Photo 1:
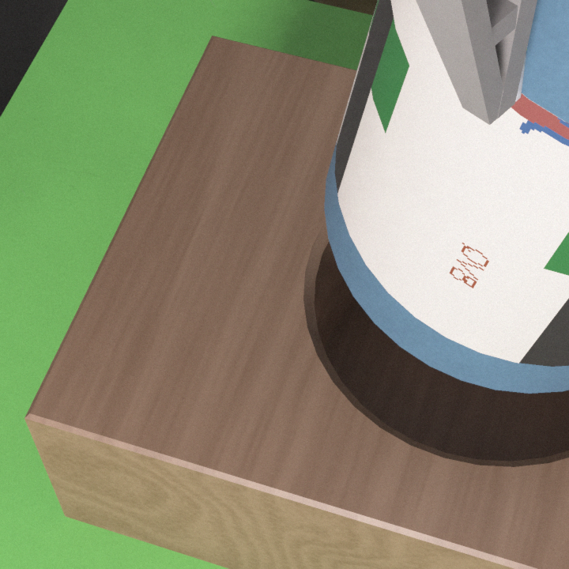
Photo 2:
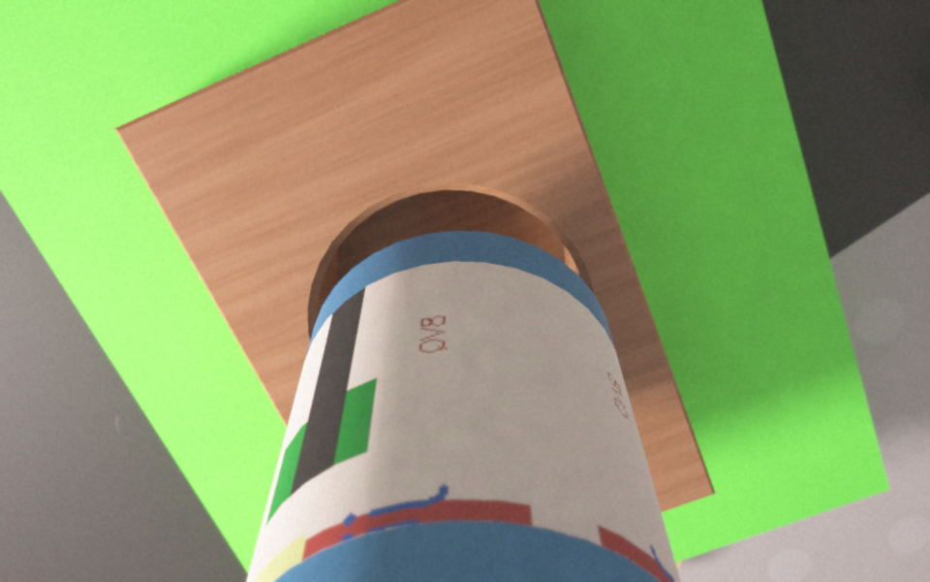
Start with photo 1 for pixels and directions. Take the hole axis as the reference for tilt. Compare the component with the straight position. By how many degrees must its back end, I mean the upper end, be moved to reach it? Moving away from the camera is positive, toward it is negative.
+5.2°

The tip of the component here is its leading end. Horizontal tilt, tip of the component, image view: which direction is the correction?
Right

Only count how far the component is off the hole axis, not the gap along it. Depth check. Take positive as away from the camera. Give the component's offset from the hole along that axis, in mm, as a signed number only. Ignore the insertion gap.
+2
